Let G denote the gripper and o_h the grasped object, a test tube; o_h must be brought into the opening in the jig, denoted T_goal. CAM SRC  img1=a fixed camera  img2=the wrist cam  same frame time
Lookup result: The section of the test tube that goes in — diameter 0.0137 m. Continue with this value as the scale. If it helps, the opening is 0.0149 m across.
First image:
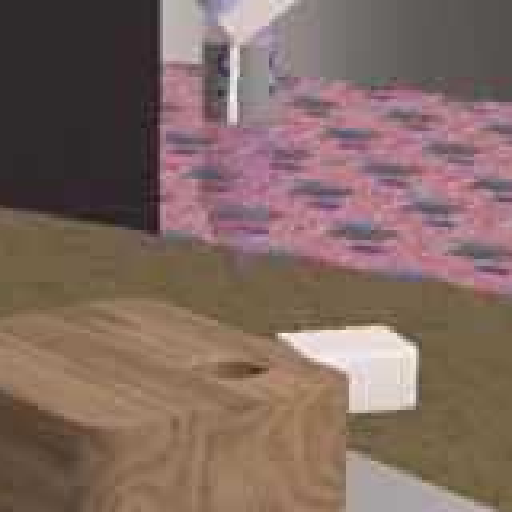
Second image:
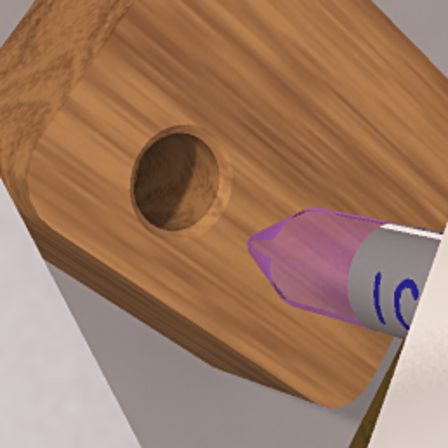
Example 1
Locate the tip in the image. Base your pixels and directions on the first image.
[235, 264]
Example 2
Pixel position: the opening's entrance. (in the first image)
[227, 364]
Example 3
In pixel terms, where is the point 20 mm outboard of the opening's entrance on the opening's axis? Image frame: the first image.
[229, 261]
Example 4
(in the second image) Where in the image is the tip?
[257, 244]
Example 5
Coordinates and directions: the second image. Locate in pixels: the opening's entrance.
[182, 182]
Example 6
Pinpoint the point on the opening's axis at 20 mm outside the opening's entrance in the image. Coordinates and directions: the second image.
[261, 197]
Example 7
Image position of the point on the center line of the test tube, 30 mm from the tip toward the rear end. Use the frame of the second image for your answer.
[399, 279]
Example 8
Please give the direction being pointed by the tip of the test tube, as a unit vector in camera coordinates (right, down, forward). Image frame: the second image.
[-0.74, -0.06, 0.67]
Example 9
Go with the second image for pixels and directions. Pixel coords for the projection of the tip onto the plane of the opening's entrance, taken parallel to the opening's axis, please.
[188, 229]
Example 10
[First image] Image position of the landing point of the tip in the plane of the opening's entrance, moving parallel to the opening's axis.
[233, 354]
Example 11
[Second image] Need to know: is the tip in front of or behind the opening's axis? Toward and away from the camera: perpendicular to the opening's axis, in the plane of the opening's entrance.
Behind
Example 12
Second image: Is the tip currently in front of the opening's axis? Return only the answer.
No
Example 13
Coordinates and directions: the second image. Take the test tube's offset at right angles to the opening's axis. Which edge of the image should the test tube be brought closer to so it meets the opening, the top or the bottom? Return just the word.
top
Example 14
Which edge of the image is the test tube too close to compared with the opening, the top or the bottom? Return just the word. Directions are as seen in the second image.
bottom
